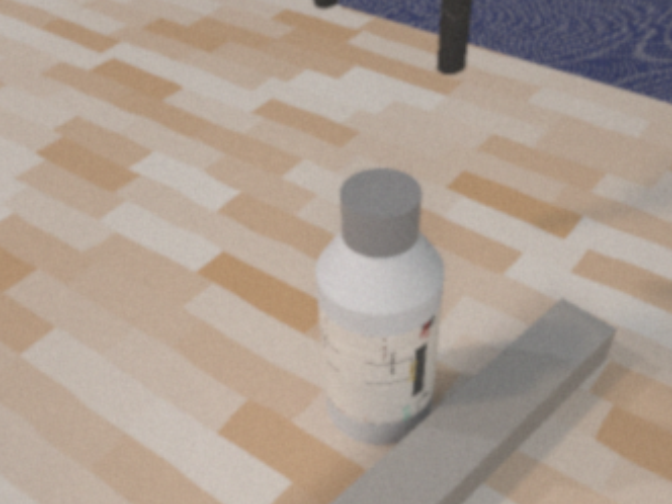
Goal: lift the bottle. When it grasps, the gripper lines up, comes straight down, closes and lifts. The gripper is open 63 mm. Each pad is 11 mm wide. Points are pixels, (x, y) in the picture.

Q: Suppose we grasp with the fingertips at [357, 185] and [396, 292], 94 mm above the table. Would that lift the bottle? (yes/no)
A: yes
